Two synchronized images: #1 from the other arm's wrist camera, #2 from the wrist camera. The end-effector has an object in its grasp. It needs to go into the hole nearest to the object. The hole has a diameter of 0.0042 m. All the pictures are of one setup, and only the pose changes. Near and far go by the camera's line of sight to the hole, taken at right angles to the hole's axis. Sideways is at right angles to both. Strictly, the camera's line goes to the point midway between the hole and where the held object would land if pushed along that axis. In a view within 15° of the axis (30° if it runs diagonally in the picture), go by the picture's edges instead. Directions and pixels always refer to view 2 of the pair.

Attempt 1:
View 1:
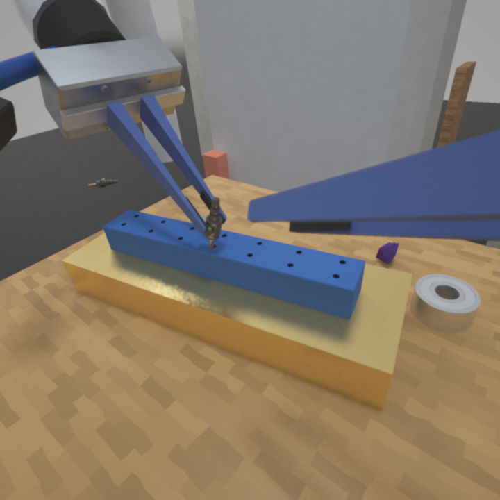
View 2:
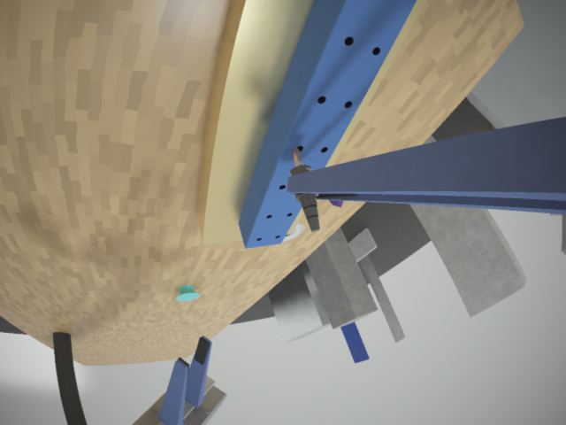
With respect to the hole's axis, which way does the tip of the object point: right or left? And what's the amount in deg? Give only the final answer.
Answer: 11° right
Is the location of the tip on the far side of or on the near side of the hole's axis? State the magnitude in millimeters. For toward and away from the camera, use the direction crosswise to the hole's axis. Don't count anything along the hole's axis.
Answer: 2.2 mm to the near side
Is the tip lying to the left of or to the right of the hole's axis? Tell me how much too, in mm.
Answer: 2.4 mm left
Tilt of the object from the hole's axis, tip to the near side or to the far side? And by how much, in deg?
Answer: 12° to the near side
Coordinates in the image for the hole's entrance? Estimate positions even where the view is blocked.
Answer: (299,148)
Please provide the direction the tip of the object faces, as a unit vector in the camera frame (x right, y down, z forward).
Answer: [-0.21, -0.93, 0.29]
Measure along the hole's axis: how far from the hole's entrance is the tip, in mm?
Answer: 0.8 mm

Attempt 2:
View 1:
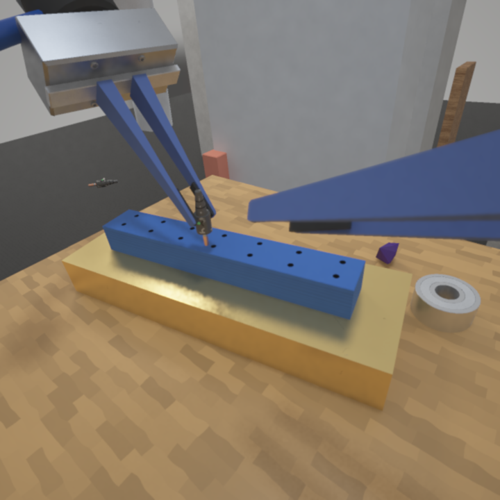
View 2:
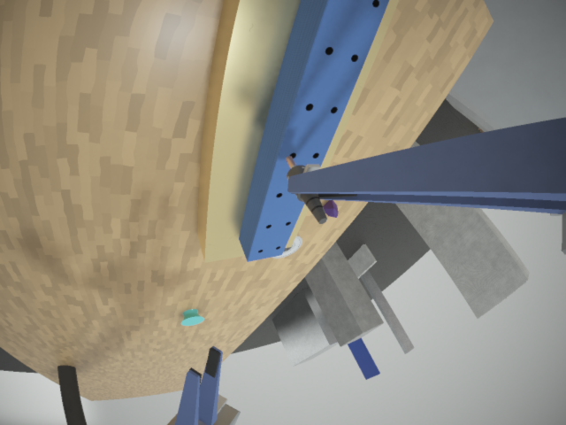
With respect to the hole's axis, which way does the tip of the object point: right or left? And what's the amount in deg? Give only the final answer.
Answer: 3° right
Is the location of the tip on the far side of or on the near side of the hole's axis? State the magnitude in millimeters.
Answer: 4.9 mm to the near side
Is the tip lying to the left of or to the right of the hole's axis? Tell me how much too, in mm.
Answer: 2.6 mm left
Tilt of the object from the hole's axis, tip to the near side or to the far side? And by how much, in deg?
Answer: 0°
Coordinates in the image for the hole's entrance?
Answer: (292,155)
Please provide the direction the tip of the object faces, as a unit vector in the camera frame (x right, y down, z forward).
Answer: [-0.34, -0.75, 0.56]
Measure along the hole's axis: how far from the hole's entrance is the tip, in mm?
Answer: 4.4 mm

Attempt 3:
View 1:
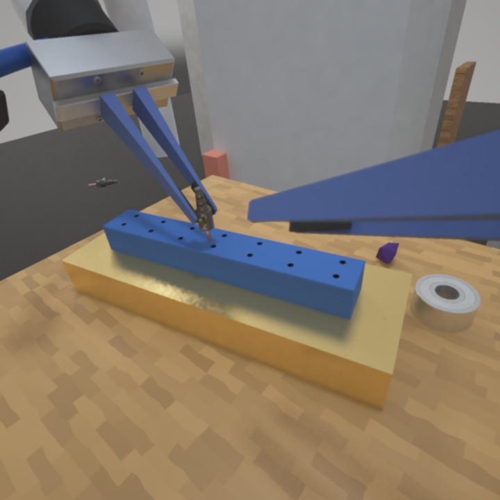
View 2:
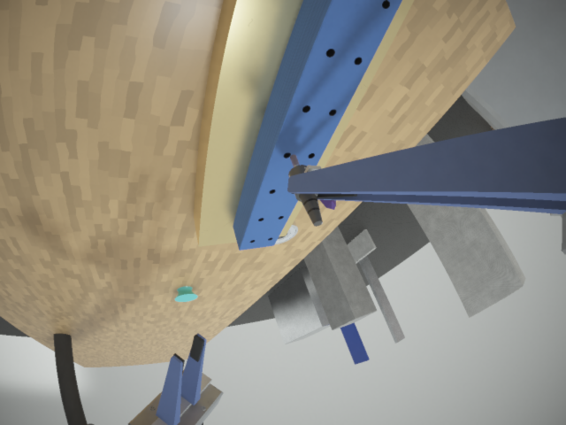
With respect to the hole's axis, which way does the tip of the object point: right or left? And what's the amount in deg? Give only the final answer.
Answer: 4° right
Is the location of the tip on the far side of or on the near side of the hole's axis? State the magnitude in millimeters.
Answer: 1.7 mm to the near side
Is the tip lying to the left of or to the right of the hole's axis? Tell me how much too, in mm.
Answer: 2.6 mm right
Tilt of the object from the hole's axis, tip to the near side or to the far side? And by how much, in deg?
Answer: 3° to the far side
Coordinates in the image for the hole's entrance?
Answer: (287,155)
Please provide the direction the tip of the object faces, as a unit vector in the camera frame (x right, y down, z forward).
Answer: [-0.23, -0.80, 0.55]
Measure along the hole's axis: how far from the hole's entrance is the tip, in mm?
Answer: 4.1 mm
